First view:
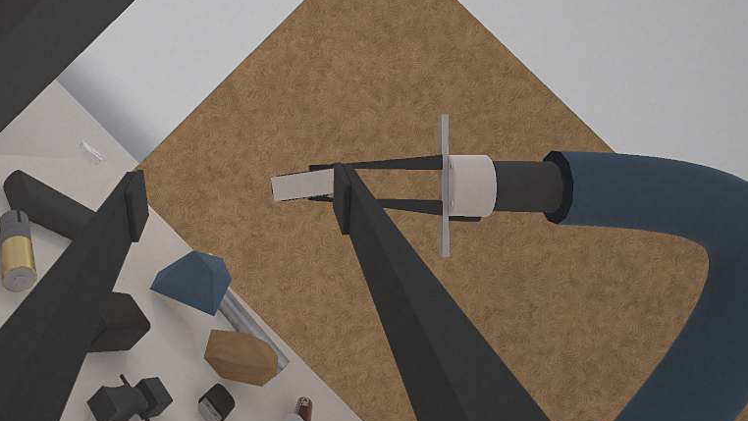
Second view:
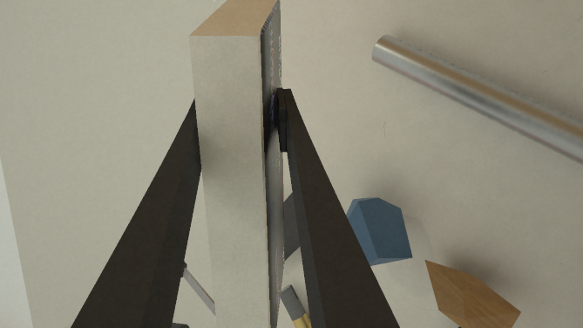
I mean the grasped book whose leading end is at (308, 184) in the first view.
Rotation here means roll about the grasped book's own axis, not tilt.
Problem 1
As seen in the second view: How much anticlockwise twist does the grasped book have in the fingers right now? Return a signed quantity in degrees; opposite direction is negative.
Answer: -9

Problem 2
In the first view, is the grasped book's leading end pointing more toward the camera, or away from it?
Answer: toward

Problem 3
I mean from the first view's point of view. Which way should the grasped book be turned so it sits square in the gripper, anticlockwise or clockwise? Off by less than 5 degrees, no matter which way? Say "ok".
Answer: clockwise
